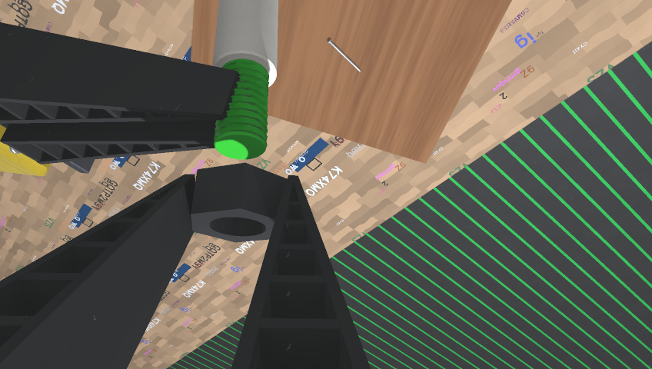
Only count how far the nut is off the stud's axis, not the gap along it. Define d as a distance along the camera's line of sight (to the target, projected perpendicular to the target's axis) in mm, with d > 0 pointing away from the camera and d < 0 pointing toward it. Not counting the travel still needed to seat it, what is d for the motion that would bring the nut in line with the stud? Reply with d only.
-4.8

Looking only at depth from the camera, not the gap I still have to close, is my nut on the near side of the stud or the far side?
It's on the far side.

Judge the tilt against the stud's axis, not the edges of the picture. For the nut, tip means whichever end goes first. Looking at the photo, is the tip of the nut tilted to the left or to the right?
To the right.

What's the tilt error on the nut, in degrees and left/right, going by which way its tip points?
2° right

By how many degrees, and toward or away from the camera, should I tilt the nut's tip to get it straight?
2 degrees, away from the camera.

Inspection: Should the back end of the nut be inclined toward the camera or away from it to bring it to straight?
The back end should be inclined 2° toward the camera.

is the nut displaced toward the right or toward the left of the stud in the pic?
toward the right

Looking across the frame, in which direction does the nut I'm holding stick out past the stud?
To the right.
